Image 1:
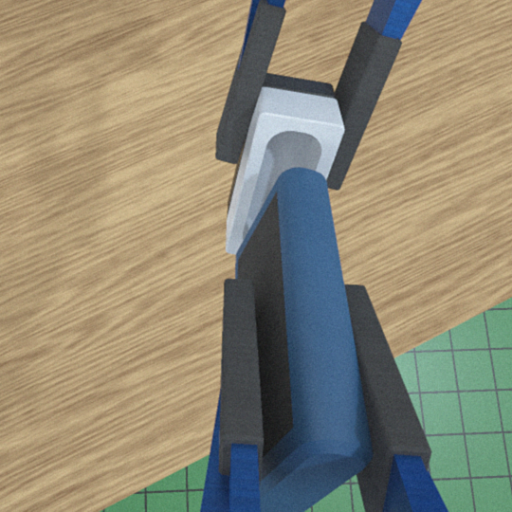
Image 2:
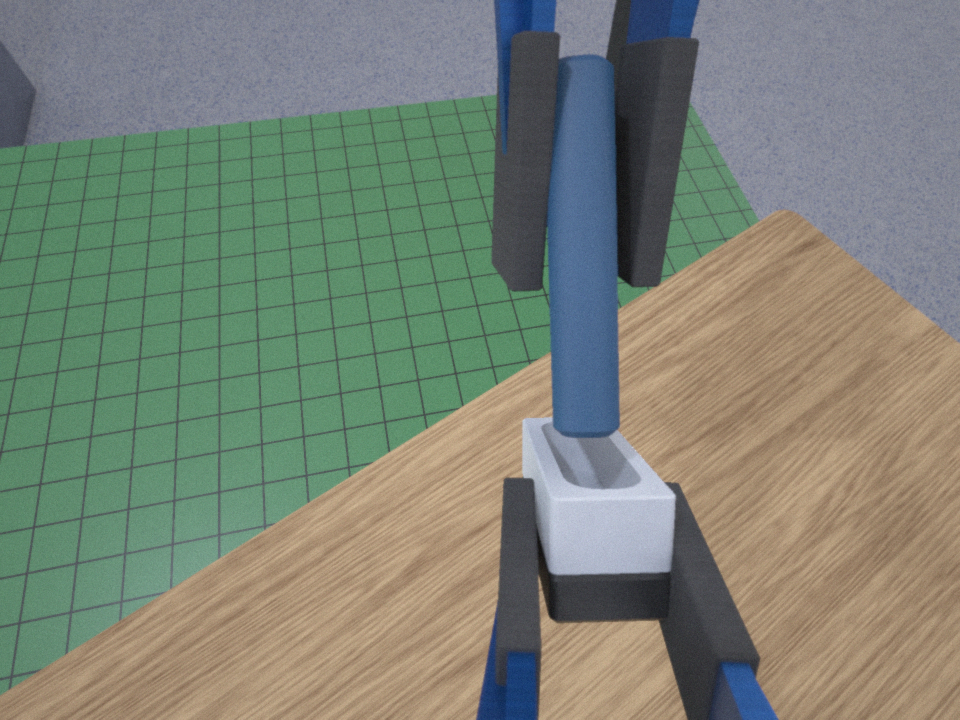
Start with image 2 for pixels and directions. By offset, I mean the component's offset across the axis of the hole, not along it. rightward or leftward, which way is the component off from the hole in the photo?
leftward
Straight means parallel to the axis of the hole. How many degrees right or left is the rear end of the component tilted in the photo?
2° left.
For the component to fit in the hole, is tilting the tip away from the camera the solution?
Yes
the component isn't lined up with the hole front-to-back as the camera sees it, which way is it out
back, away from the camera
